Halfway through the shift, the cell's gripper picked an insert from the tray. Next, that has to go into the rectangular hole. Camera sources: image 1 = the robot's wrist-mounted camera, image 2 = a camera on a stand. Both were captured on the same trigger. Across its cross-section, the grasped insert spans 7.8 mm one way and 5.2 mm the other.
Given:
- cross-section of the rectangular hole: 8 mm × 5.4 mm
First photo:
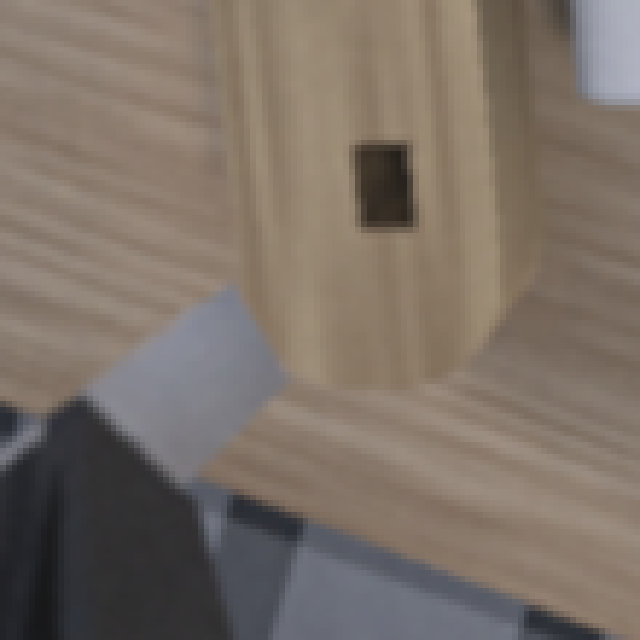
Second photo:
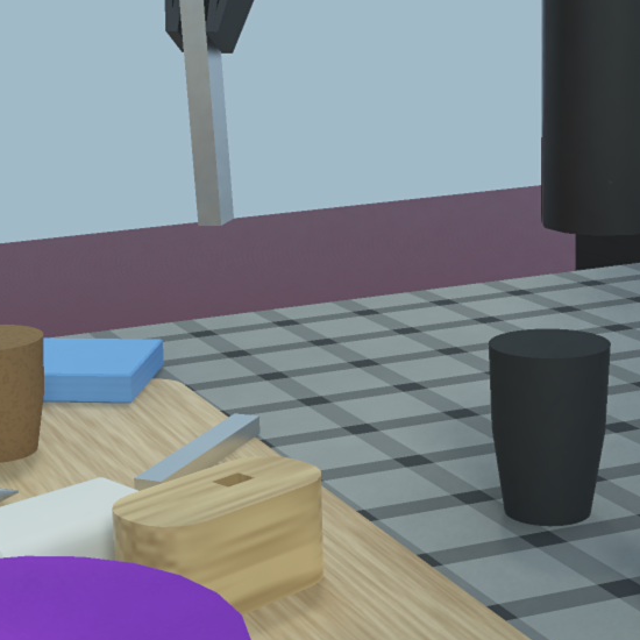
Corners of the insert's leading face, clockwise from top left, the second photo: (198, 225), (211, 218), (233, 218), (221, 225)
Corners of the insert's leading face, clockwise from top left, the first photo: (171, 318), (231, 282), (290, 378), (229, 414)
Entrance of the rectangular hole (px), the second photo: (233, 479)
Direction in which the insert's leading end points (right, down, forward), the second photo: [0.09, 0.97, 0.25]
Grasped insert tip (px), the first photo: (230, 348)
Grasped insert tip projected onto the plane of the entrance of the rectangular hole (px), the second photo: (226, 477)
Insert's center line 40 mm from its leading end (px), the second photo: (200, 29)

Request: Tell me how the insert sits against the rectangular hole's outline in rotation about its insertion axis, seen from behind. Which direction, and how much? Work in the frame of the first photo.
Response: Counterclockwise, 27 degrees
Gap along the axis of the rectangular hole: 56.7 mm
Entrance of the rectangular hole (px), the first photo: (383, 186)
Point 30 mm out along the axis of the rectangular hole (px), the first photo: (298, 262)
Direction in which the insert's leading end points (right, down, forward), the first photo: [0.25, -0.12, 0.96]
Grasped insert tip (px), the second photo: (216, 222)
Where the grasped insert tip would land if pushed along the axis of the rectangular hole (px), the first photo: (407, 185)

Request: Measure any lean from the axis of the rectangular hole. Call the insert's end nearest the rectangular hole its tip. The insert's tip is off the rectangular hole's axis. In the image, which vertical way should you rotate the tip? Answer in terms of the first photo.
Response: Up

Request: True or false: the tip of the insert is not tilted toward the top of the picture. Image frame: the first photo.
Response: True

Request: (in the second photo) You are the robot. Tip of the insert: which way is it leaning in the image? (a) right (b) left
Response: a

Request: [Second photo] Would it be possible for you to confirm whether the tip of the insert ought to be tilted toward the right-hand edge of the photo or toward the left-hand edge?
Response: It ought to be tilted toward the left-hand edge.
